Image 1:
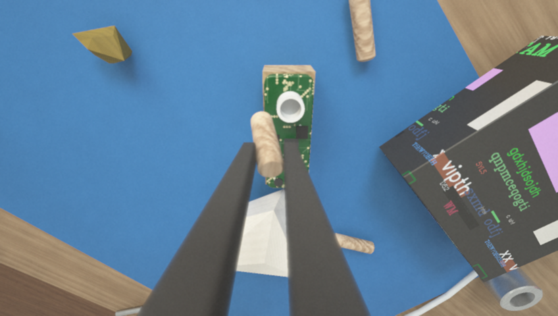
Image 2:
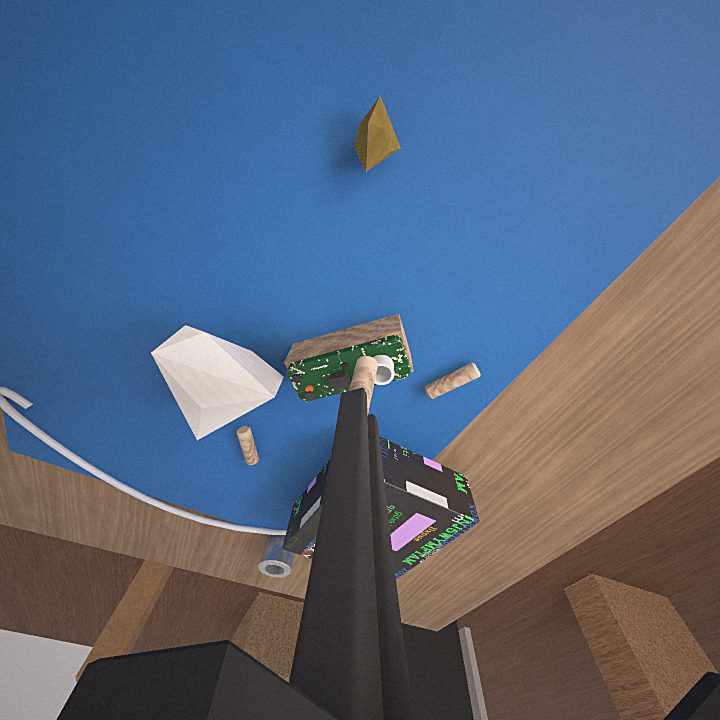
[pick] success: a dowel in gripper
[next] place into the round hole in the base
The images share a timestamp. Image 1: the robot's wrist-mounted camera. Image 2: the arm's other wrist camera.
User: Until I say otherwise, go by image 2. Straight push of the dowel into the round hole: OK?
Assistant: No. Swing the dowel's tail end 8 degrees to the right and 12 degrees nearer to the camera, pivoting on its leading end. Move the dowel 0.79 cm to the right and 1.45 cm further from the camera. Then push it straight in.
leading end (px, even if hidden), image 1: (261, 119)
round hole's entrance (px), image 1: (290, 109)
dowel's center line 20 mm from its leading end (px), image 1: (265, 141)
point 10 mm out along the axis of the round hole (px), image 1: (291, 115)
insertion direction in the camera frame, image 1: [0.00, -0.47, 0.88]
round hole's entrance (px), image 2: (381, 374)
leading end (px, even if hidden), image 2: (367, 362)
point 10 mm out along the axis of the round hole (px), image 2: (381, 384)
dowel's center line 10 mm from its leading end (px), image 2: (364, 375)
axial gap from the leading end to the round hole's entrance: 0.94 cm
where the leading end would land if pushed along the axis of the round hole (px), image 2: (368, 353)
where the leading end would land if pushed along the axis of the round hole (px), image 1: (262, 114)
